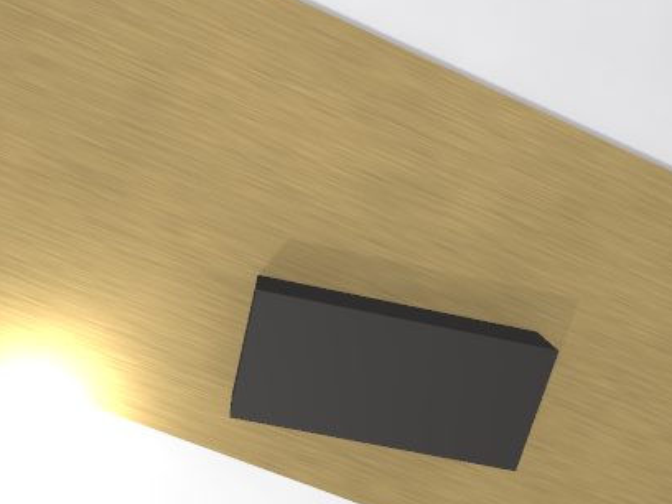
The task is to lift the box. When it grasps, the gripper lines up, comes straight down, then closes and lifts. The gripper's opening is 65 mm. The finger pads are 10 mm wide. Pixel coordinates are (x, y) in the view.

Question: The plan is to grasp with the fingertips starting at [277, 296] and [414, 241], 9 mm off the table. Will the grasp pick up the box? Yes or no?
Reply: No
